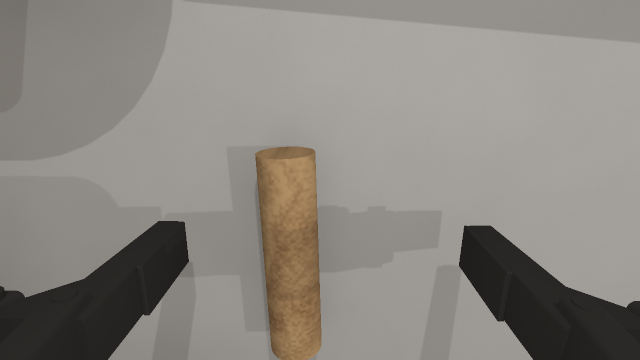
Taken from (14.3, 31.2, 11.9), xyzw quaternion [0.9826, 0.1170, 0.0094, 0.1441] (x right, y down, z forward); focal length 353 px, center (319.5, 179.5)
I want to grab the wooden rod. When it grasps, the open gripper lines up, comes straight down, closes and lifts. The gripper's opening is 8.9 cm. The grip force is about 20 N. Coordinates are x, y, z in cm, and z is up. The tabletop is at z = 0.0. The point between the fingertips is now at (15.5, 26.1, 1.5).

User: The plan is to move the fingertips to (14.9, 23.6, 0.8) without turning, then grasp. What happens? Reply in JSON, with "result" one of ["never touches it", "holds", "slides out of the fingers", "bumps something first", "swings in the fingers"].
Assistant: {"result": "holds"}

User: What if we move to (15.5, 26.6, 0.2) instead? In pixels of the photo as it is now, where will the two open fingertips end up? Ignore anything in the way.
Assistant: (202, 212) and (453, 215)

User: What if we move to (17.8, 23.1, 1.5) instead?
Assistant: (242, 329) and (495, 334)

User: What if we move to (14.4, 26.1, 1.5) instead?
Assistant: (156, 234) and (430, 238)
